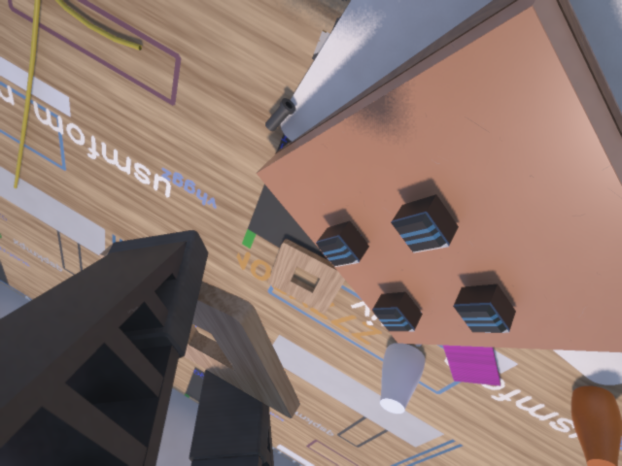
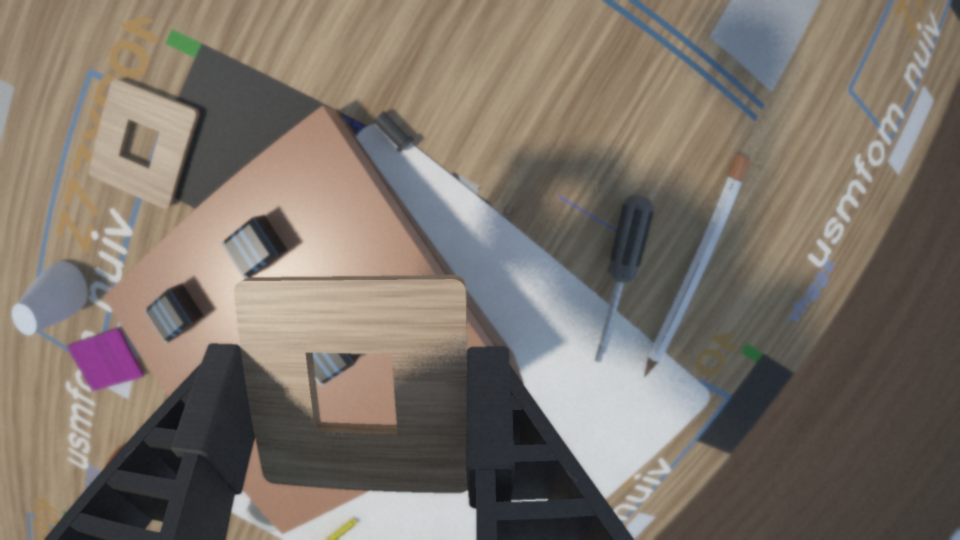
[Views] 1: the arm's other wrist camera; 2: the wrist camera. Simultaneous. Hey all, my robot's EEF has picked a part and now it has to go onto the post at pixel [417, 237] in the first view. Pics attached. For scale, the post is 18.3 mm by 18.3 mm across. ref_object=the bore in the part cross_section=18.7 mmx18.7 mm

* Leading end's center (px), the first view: [210, 326]
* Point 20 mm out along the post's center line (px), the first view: [397, 271]
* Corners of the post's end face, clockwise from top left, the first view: [394, 228], [422, 221], [440, 247], [412, 252]
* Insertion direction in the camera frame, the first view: [0.53, -0.66, 0.54]
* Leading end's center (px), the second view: [356, 386]
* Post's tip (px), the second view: [322, 359]
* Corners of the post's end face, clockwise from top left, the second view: [298, 353], [325, 336], [346, 365], [319, 382]
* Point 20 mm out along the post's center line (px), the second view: [306, 378]
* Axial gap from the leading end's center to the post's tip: 85.3 mm
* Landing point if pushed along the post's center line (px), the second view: [408, 297]
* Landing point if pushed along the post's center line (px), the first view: [353, 155]

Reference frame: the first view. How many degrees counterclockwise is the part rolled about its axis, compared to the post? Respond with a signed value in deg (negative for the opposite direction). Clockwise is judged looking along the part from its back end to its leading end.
-33

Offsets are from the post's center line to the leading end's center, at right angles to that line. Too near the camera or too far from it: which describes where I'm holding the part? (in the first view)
Too near the camera.

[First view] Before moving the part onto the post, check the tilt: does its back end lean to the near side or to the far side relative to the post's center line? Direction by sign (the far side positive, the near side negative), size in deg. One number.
0
